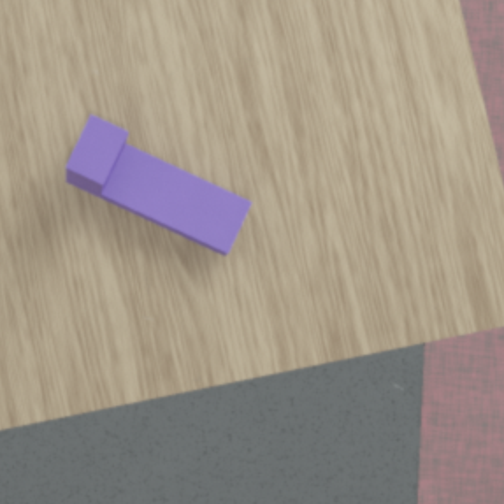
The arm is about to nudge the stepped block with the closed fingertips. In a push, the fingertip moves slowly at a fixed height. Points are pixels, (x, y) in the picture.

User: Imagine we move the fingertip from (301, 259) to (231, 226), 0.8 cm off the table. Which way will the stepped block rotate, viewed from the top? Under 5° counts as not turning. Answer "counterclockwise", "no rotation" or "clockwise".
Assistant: no rotation
